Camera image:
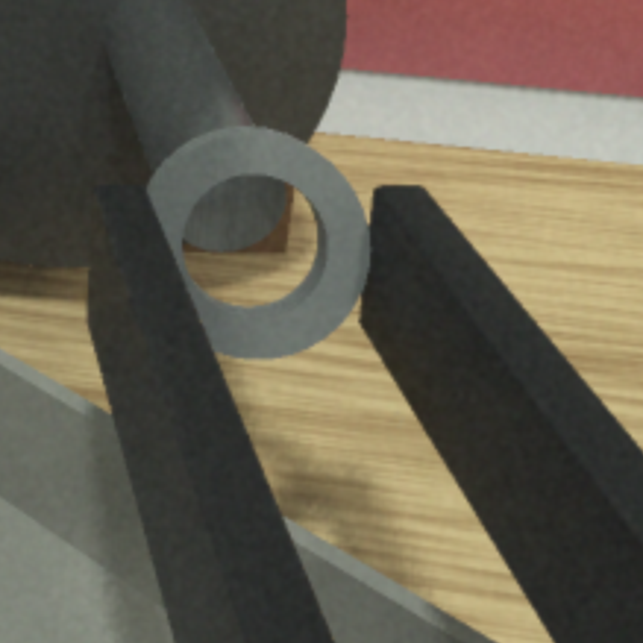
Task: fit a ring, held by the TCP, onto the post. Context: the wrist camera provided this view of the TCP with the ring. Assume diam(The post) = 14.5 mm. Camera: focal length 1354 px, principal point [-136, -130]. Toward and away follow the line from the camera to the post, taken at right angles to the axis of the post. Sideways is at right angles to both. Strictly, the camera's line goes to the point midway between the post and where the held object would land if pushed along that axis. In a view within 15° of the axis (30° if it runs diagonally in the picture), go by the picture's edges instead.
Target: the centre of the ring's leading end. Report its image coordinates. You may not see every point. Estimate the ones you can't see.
[246, 236]

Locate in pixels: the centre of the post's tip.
[226, 200]

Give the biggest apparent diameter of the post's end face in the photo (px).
121 px

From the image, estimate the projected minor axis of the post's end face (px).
101 px

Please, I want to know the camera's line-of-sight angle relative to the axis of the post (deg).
35°

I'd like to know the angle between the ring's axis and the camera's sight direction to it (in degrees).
18°

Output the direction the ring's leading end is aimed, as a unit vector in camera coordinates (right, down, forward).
[0.07, 0.02, 1.00]

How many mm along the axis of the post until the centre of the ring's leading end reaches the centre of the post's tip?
9.2 mm

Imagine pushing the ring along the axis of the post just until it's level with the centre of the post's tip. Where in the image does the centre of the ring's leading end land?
[226, 192]

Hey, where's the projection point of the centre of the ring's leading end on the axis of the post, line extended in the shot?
[246, 244]

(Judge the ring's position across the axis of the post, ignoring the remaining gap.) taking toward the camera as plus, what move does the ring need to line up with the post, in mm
-1.1 mm

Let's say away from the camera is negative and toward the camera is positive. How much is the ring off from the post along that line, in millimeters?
+1.1 mm

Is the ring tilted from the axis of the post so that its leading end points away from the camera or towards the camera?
away
